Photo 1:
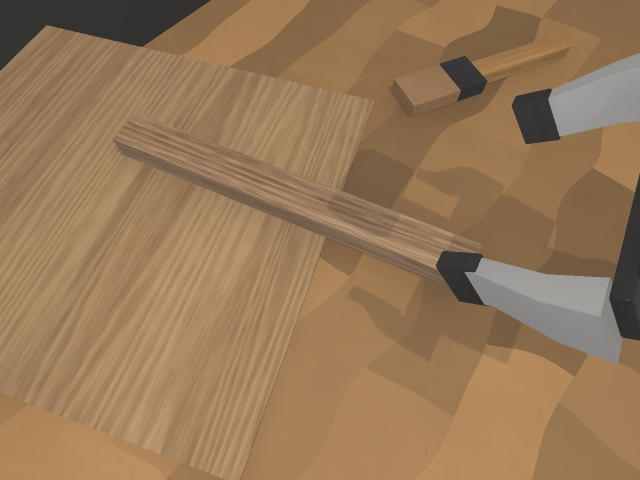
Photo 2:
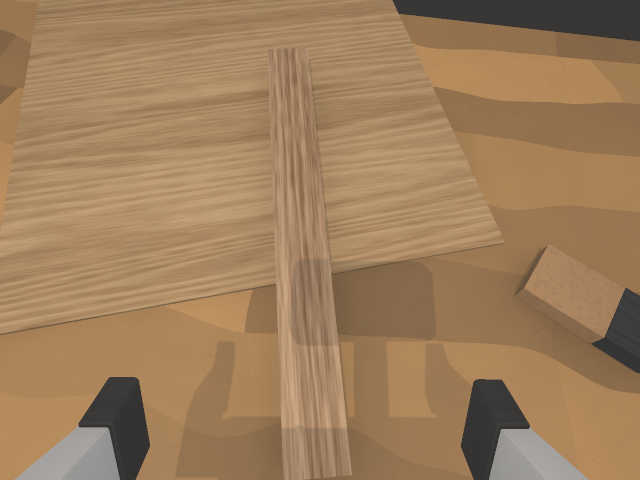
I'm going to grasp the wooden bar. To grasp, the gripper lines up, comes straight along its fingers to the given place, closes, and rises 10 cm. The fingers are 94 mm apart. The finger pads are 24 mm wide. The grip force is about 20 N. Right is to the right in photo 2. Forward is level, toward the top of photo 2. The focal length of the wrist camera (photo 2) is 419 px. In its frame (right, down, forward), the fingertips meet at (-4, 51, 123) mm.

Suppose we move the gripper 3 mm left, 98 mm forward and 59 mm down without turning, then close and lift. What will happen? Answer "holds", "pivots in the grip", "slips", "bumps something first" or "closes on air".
closes on air
